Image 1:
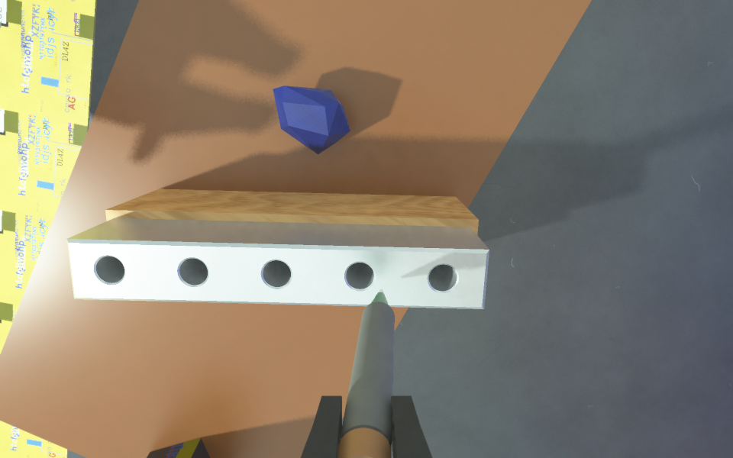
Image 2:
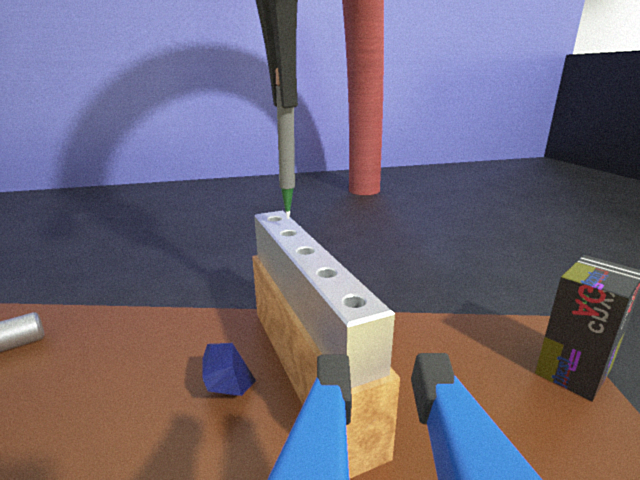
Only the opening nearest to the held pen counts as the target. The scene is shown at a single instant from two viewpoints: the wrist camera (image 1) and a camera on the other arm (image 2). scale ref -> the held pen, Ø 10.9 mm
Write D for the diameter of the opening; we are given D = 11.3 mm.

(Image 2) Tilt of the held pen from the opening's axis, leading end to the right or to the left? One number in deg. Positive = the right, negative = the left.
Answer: -1
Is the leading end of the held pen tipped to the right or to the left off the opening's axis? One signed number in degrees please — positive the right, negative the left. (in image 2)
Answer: -1
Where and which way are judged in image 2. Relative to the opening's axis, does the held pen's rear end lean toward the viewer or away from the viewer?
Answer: Toward
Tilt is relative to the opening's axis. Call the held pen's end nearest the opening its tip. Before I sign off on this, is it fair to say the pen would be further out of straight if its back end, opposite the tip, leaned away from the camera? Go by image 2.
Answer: No
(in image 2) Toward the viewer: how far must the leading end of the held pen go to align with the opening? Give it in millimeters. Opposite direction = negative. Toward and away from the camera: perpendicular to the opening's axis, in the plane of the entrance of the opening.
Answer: 8.8
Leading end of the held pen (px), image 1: (381, 290)
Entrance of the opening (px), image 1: (359, 276)
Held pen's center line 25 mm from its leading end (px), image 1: (378, 316)
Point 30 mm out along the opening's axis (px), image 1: (358, 305)
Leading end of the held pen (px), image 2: (287, 218)
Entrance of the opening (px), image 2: (288, 233)
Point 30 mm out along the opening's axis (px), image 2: (286, 193)
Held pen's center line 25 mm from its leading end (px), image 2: (287, 186)
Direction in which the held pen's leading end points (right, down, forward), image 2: [-0.02, 0.89, 0.45]
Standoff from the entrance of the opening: 7.8 mm
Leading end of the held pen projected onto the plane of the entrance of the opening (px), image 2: (288, 228)
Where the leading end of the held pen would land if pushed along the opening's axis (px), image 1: (380, 283)
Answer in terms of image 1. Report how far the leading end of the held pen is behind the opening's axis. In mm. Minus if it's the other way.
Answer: 3.1
